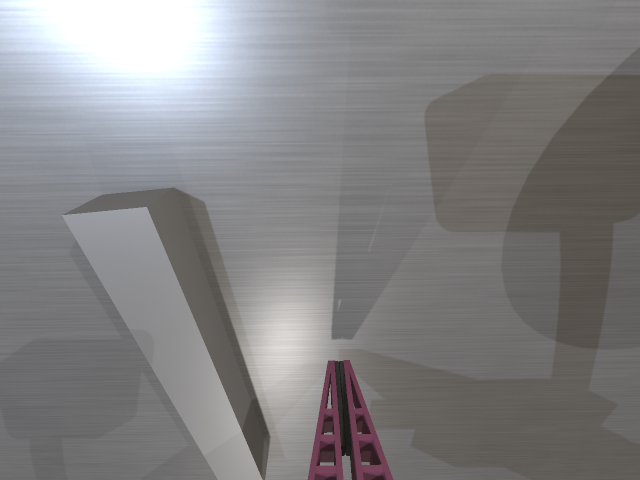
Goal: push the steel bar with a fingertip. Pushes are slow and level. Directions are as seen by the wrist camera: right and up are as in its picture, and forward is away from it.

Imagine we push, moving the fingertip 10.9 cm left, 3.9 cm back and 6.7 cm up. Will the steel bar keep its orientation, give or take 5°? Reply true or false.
false

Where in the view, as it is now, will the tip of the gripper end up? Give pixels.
(30, 222)

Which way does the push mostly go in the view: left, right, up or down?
left

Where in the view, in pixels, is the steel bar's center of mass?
(204, 377)

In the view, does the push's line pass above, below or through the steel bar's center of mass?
Above it

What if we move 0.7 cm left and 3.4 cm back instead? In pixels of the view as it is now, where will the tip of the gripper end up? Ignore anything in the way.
(325, 406)
